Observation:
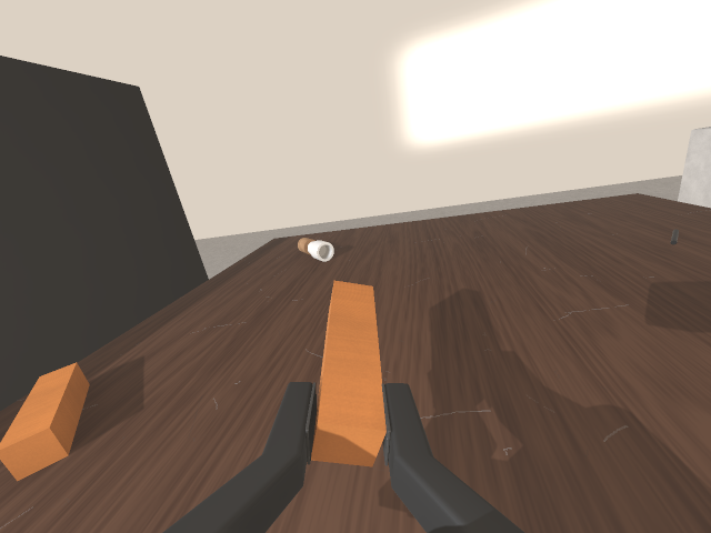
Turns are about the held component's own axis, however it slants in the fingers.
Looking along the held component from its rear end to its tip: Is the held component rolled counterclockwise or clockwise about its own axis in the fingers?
Clockwise
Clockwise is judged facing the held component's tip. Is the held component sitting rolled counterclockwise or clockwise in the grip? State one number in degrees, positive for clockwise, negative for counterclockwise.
-9
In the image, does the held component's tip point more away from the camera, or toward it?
Away
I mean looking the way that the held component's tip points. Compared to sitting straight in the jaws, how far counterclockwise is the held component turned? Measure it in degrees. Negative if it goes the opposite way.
-9
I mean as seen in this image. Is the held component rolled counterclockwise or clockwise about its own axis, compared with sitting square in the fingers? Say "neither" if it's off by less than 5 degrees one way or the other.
Clockwise
